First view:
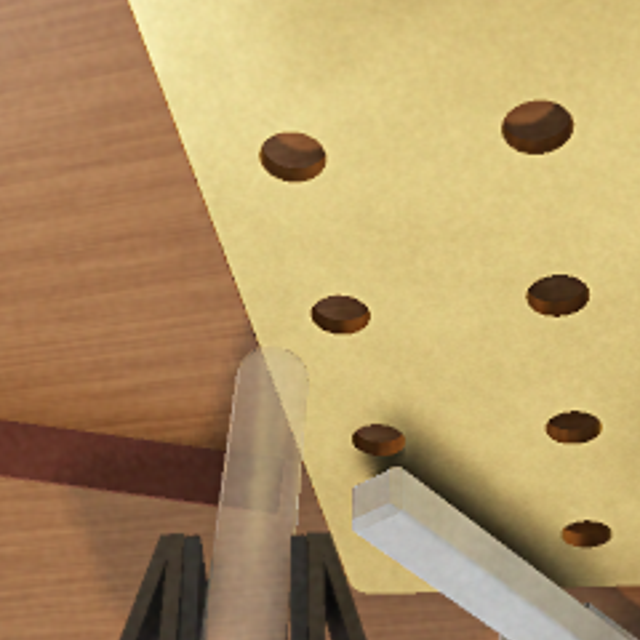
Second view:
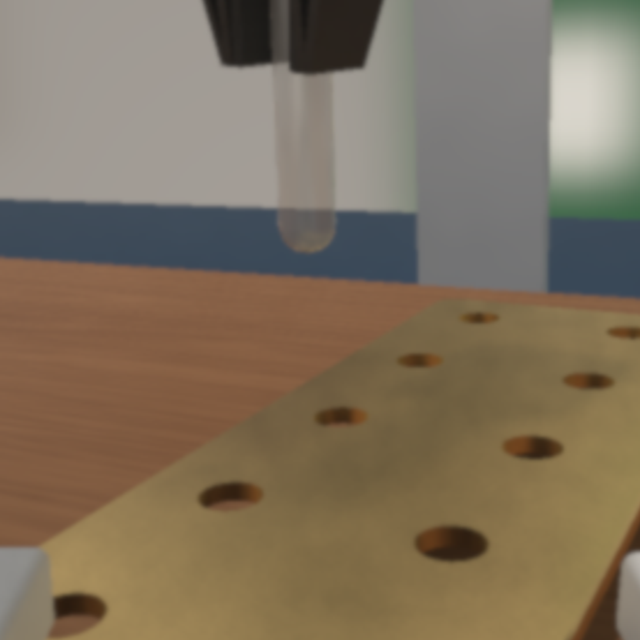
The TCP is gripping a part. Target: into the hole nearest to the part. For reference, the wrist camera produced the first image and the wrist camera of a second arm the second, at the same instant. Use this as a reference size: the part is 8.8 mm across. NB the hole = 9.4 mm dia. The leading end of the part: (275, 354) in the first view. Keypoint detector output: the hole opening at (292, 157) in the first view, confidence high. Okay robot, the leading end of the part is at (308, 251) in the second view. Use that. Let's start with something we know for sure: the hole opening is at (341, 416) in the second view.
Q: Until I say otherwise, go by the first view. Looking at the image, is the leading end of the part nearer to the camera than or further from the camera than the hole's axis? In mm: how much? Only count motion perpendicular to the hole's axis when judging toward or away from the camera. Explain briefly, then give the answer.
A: The first view: tip at (275, 354), hole at (292, 157)
The second view: tip at (308, 251), hole at (341, 416)
Let g be the gap along the axis, d the offset away from the first view's camera, and s the offset to the right in the first view
s ≈ 0.8 mm
In the first view it looks 24.5 mm out along the axis: 0.66 g + 0.75 d = 24.5
In the second view it looks 25.9 mm out along the axis: 0.93 g - 0.25 d - 0.26 s = 25.9
Solving: g = 29.8 mm, d = 6.4 mm
So: 6.4 mm further
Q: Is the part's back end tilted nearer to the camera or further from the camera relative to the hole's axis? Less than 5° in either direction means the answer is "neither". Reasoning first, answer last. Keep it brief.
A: Tip at (275, 354)
30 mm back along its center line: (251, 570)
If it were straight, that would be at (249, 572)
The difference has a component of 2.1 px nearer to the camera
At about 4.77 px/mm, that's 2.1 / 4.77 = 0.4 mm
Its back end leans asin(0.4 / 30) = 1° that way, so its tip points further from the camera
So: neither
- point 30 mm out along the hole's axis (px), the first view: (272, 322)
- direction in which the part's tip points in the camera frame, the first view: [0.09, -0.68, 0.72]
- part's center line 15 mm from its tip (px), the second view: (305, 154)
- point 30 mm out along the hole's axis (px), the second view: (334, 241)
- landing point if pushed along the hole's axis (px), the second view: (316, 428)
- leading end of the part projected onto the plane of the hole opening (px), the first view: (294, 191)
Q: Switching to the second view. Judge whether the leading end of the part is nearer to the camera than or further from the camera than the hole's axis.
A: nearer
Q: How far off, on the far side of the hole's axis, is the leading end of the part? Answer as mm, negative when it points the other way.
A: -4.9
